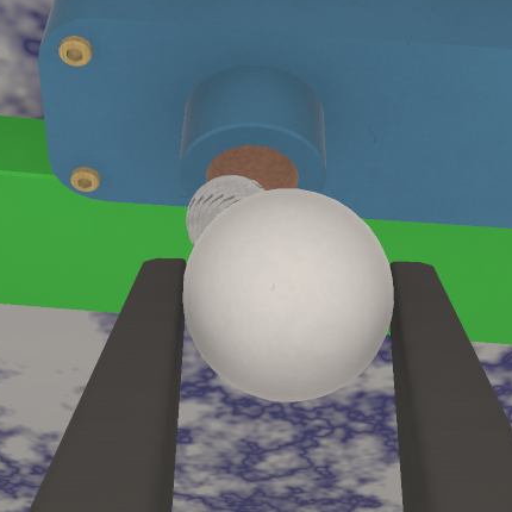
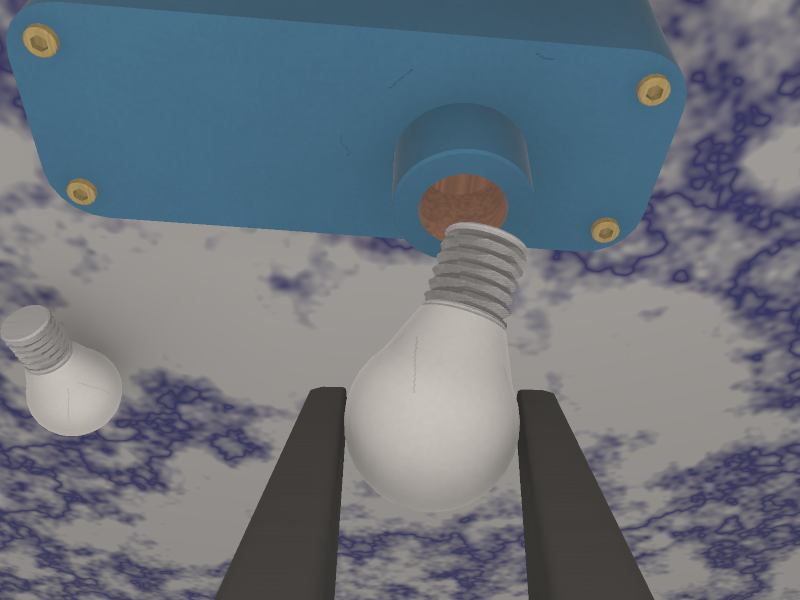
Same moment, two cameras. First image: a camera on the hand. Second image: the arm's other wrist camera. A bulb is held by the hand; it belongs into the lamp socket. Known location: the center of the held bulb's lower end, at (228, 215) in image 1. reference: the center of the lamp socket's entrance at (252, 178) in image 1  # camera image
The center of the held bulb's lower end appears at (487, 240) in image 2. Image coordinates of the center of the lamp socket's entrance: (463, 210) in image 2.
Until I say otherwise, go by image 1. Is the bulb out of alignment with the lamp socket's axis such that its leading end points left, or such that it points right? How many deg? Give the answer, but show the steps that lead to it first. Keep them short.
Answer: Leading end at (228, 215)
30 mm back along its center line: (300, 309)
If it were straight, that would be at (217, 422)
The difference has a component of 76.6 px right
At about 9.42 px/mm, that's 76.6 / 9.42 = 8.1 mm
Its rear end leans asin(8.1 / 30) = 16° that way, so its leading end points left
Answer: left, 16°

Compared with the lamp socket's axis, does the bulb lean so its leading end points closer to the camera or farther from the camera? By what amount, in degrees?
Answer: farther, 30°
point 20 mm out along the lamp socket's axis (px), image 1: (248, 297)
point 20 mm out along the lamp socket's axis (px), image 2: (468, 311)
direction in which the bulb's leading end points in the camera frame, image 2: [0.31, -0.92, 0.24]
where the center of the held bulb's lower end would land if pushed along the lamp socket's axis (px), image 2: (484, 209)
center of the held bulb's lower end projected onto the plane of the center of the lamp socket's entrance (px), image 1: (229, 179)

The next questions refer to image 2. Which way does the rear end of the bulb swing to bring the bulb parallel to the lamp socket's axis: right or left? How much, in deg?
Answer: right, 20°
